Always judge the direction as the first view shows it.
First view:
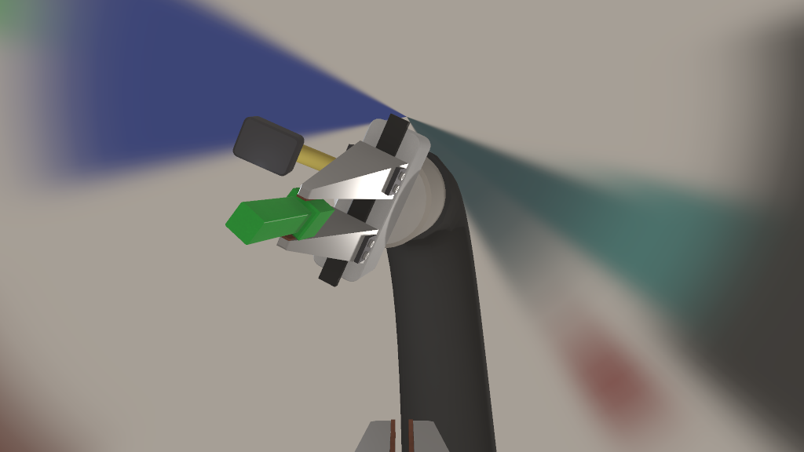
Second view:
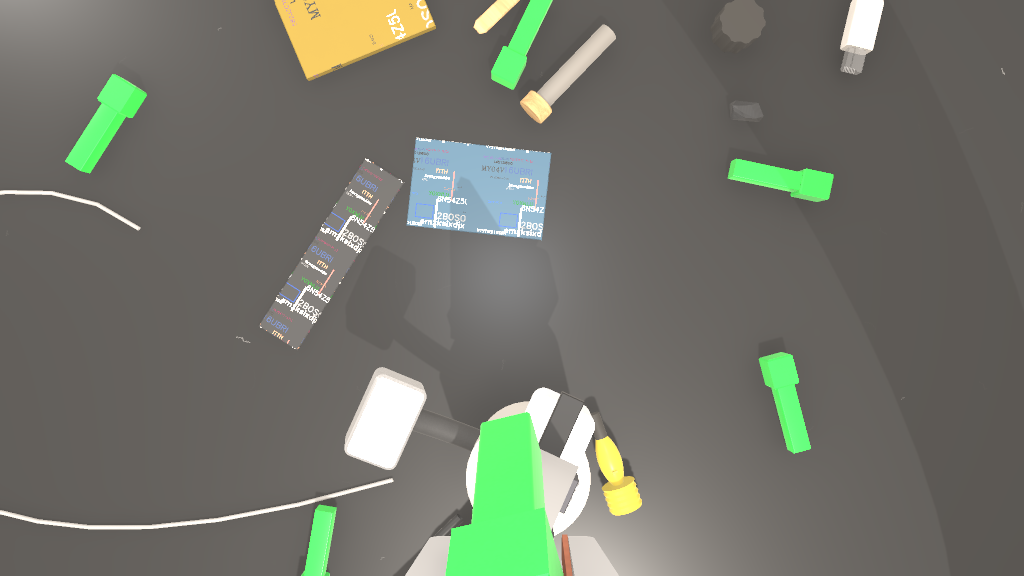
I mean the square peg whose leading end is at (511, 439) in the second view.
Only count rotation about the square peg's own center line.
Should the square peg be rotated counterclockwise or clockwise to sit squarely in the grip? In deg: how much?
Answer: counterclockwise, 15°
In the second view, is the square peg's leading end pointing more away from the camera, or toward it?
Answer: away
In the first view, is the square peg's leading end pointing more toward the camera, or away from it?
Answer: toward
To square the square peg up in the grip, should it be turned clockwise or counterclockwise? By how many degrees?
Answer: counterclockwise, 15°
